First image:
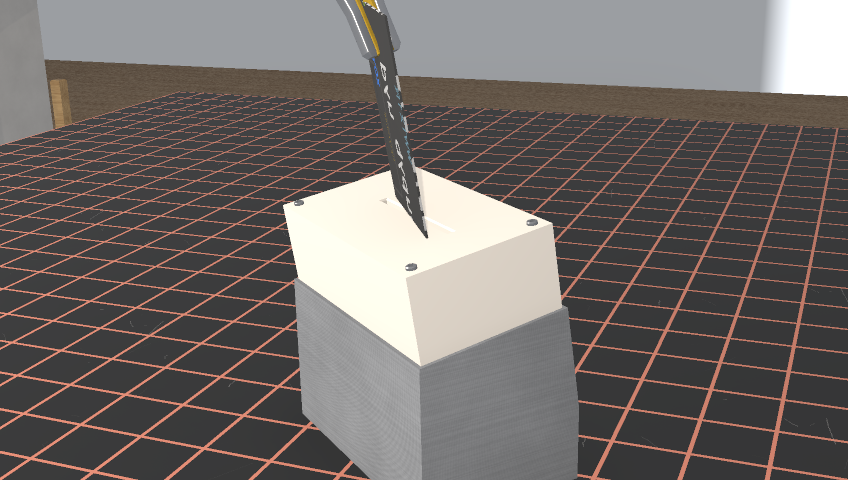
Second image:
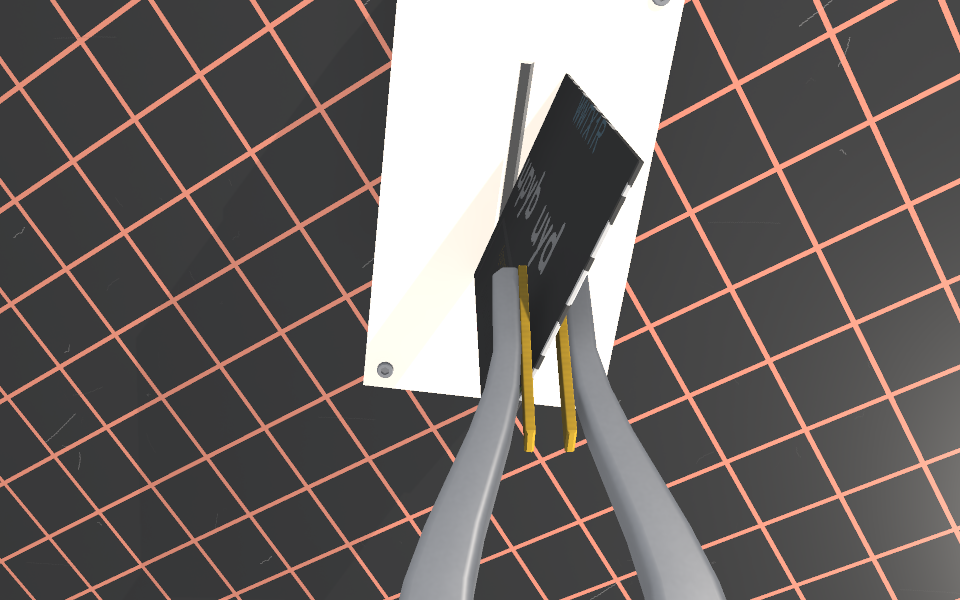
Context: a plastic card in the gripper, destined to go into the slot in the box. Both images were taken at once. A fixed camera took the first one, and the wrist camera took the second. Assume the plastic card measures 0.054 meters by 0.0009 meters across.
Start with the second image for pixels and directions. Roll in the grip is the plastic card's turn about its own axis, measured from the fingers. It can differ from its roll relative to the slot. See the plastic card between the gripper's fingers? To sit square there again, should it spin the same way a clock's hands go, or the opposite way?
It should spin the opposite way to a clock's hands, by 23°.
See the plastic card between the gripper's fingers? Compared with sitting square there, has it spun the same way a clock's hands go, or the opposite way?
It has spun the same way as a clock's hands, by 23°.
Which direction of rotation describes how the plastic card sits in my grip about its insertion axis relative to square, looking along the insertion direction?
Clockwise
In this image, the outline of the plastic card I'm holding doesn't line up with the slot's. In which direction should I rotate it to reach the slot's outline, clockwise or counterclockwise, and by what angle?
Counterclockwise, 16°.
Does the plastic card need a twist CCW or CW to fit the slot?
It needs a 16° twist CCW.
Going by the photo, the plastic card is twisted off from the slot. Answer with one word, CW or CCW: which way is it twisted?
CW
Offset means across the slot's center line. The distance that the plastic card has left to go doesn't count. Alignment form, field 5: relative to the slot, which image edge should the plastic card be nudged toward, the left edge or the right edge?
Left edge
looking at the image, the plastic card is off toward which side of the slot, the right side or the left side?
the right side
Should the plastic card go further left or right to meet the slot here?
left
